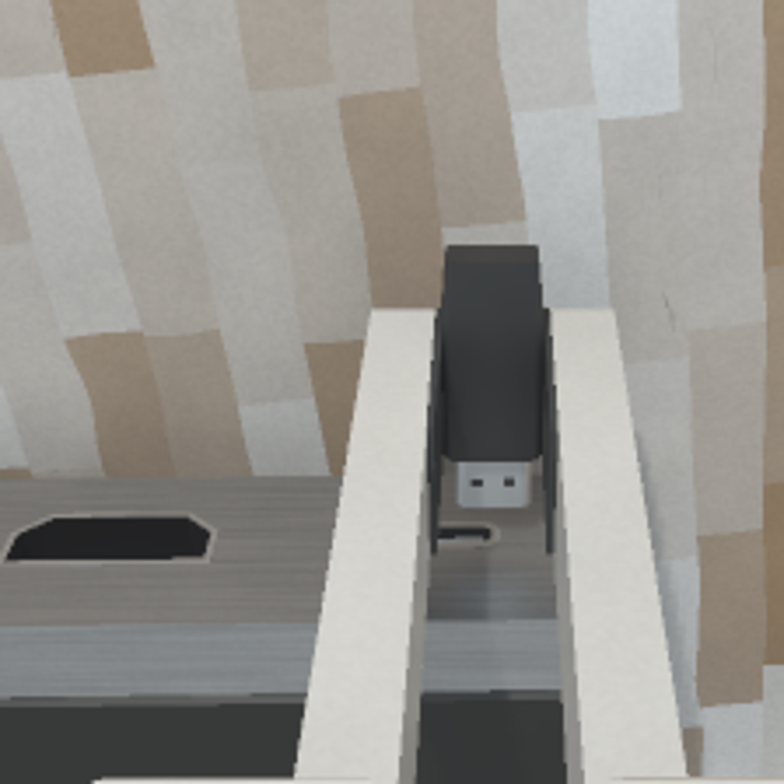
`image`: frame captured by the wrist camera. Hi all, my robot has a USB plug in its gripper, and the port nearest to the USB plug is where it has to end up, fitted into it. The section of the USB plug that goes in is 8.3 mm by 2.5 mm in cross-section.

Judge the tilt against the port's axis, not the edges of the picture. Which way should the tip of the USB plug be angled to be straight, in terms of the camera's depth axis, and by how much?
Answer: Away from the camera, 8°
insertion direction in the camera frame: [-0.01, 0.87, 0.50]

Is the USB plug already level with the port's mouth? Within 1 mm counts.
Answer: no
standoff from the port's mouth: 5.1 mm

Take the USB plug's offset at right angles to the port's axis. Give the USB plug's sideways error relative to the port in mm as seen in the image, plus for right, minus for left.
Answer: +4.4 mm

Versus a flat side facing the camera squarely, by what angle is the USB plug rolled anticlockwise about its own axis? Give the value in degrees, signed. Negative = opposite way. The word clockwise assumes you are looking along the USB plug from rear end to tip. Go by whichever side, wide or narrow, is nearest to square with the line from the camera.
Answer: 0

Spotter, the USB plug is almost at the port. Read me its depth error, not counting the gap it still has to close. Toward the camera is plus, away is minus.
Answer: +1.3 mm

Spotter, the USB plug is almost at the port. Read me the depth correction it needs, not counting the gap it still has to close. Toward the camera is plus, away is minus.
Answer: -1.3 mm
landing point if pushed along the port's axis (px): [493, 540]
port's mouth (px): [454, 534]
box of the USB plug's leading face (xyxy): [457, 499, 529, 509]
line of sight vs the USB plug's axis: 63°
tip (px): [493, 504]

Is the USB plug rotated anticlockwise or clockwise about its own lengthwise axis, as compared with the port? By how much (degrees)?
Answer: clockwise, 1°
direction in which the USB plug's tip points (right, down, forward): [0.00, 0.93, 0.38]
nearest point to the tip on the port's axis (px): [454, 498]
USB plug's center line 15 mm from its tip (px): [492, 381]
